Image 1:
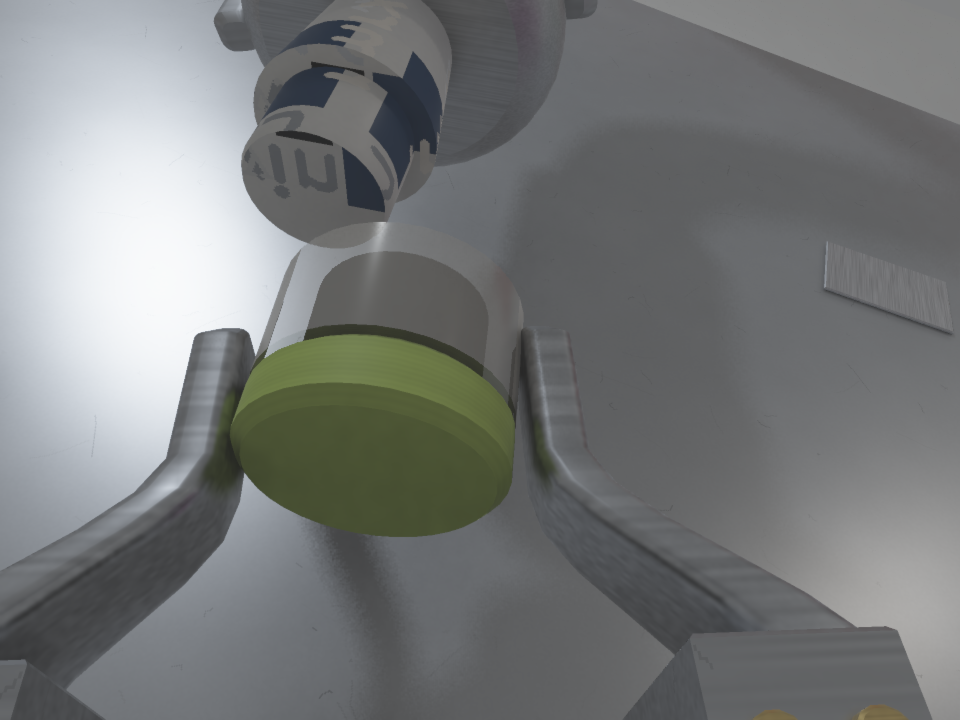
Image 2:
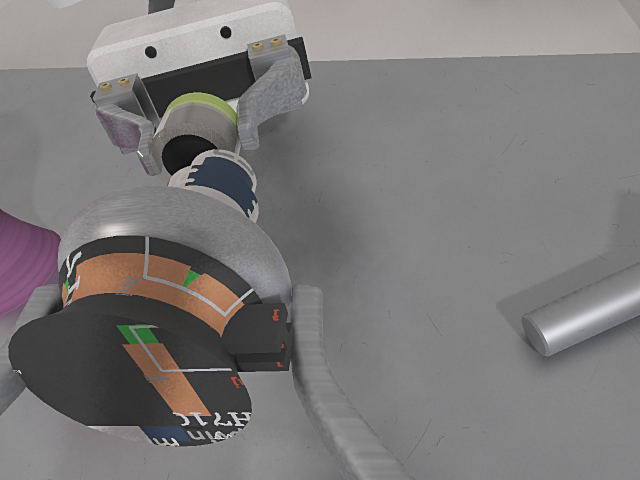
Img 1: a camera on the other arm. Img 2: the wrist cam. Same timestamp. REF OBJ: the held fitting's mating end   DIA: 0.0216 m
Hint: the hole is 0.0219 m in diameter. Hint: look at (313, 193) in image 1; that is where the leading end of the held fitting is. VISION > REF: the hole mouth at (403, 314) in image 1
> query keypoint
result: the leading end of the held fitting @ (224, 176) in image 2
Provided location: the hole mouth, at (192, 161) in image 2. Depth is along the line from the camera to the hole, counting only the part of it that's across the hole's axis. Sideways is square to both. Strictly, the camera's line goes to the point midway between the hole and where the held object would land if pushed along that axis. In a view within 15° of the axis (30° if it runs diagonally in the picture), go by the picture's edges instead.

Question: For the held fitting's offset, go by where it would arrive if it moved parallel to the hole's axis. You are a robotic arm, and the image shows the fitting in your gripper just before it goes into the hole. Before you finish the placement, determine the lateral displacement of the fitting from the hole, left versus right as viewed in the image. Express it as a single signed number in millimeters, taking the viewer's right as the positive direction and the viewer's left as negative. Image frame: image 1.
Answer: -15.5 mm
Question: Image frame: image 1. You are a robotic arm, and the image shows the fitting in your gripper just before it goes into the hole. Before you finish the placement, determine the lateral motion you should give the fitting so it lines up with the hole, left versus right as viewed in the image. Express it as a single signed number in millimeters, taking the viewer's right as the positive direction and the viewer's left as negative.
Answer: +15.5 mm
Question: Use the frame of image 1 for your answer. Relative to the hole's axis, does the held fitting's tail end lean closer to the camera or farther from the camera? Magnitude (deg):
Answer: Closer, 3°
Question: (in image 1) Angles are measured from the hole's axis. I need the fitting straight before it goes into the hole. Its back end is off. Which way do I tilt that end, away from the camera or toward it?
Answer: Away from the camera.
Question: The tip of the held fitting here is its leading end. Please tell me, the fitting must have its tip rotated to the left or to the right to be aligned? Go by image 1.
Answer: To the right.
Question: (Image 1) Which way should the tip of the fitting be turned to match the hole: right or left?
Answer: Right
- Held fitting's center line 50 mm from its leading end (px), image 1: (406, 13)
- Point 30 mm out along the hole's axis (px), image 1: (433, 168)
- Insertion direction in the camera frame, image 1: [-0.09, 0.78, -0.62]
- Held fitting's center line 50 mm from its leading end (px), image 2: (173, 293)
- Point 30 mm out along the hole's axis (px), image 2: (175, 215)
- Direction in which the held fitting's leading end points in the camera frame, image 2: [0.11, -0.67, 0.74]
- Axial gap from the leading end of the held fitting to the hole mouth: 17.8 mm
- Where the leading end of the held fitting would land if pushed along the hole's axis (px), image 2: (231, 146)
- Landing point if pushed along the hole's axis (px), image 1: (281, 285)
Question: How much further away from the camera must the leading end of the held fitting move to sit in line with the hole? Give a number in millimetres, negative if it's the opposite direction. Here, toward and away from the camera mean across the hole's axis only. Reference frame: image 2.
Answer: 10.7
